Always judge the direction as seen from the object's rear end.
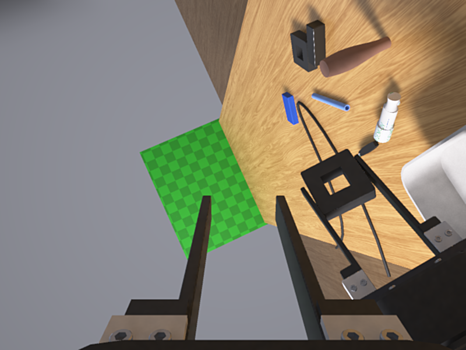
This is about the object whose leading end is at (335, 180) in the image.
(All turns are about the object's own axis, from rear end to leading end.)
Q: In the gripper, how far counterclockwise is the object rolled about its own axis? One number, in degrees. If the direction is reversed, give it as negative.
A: +6
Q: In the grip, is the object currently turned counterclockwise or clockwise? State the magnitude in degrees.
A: 6° counterclockwise
